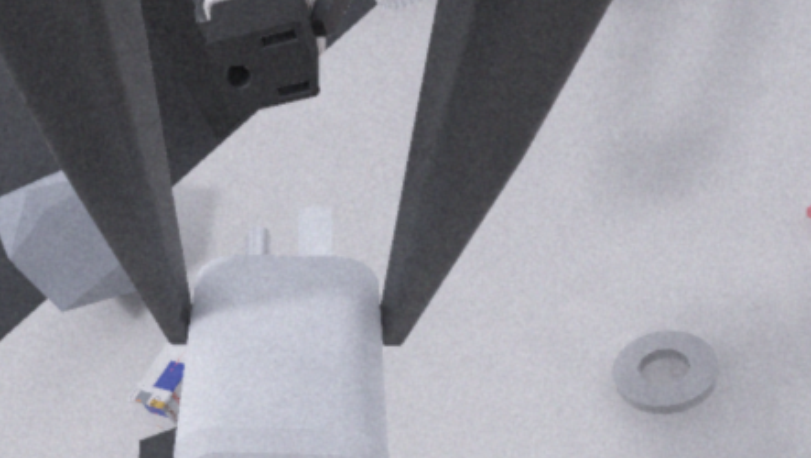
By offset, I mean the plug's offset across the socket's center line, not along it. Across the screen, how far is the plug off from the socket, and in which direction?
6 mm to the right
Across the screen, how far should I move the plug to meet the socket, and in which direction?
6 mm to the left
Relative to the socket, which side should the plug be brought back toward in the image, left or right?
Left
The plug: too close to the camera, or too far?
Too far
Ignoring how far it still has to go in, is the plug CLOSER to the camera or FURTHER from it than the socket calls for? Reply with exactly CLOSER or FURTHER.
FURTHER
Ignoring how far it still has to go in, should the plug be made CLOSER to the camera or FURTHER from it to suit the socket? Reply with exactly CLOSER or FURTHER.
CLOSER
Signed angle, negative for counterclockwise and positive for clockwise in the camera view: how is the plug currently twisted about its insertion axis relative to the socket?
15°
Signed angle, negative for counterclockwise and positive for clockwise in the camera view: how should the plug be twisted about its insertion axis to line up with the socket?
-15°
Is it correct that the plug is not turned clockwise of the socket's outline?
No
